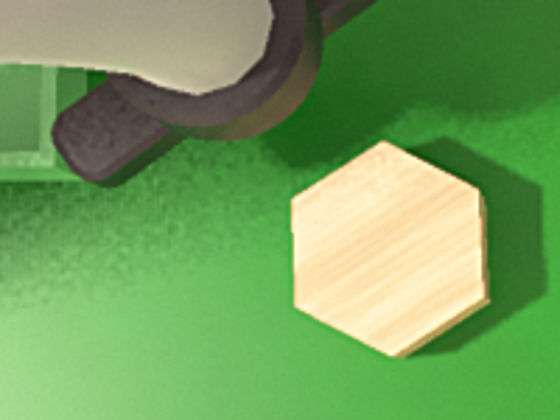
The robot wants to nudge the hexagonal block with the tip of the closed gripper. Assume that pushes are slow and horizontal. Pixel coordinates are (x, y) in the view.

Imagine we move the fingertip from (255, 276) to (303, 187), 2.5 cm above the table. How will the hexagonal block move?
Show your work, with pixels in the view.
In the view, it goes mostly up.
The center of mass is at (392, 251).
The push's line passes left of the center of mass.
Pushing up, left of the center of mass, turns it clockwise.
Answer: It slides, and turns clockwise by about 15° (seen from above).
